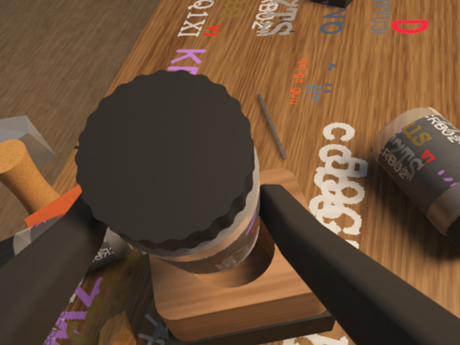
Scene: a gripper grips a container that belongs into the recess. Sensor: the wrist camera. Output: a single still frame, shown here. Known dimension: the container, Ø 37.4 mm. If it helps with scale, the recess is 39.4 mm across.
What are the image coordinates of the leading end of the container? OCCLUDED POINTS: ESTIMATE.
(206, 223)

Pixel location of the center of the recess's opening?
(227, 245)

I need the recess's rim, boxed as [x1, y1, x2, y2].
[183, 207, 274, 287]

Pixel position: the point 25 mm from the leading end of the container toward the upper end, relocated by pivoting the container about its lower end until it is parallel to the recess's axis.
(195, 181)

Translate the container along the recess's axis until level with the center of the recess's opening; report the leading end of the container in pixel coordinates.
(216, 262)

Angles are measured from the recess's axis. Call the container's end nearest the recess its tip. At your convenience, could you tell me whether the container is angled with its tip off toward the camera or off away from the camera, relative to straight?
Away

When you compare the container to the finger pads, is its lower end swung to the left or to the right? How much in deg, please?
15° right

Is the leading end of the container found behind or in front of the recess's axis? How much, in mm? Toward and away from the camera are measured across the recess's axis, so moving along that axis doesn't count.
7.0 mm in front

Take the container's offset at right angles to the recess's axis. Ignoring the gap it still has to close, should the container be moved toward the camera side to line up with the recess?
No
